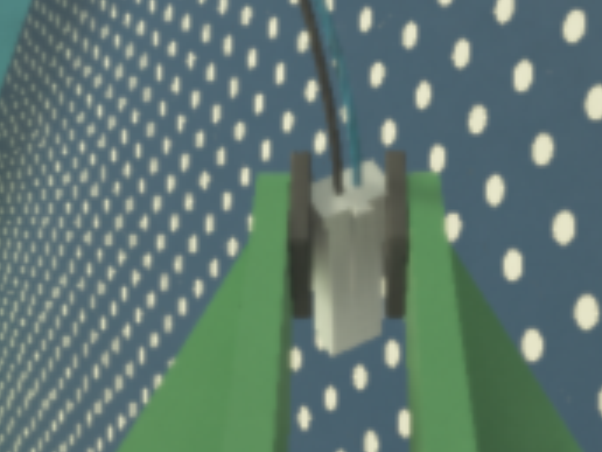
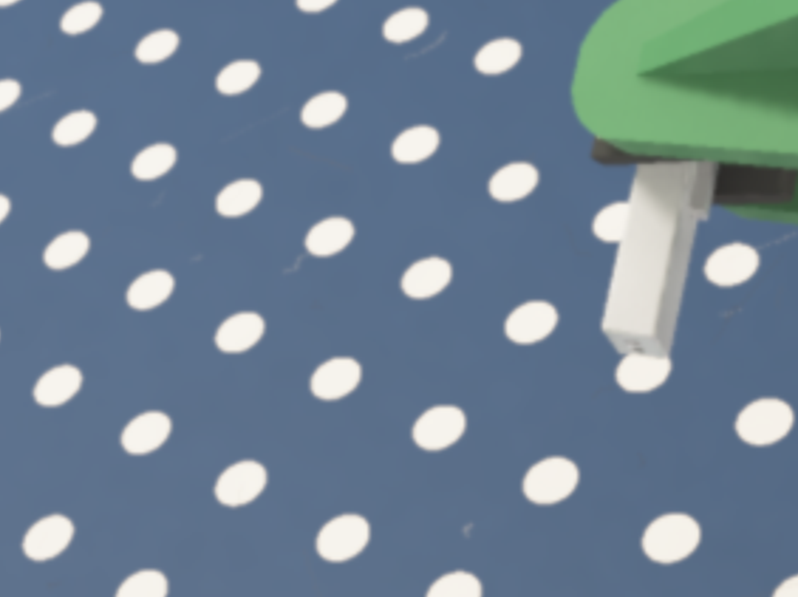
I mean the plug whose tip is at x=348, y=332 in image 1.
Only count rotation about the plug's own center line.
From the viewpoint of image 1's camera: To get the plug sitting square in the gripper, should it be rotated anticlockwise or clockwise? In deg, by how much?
29° clockwise
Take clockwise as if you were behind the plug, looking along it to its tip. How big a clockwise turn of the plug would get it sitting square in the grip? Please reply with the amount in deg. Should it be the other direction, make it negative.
29
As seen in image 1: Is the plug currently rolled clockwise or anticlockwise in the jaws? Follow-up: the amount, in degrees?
29° anticlockwise
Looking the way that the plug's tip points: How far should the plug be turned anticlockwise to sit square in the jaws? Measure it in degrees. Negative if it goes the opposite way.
-29
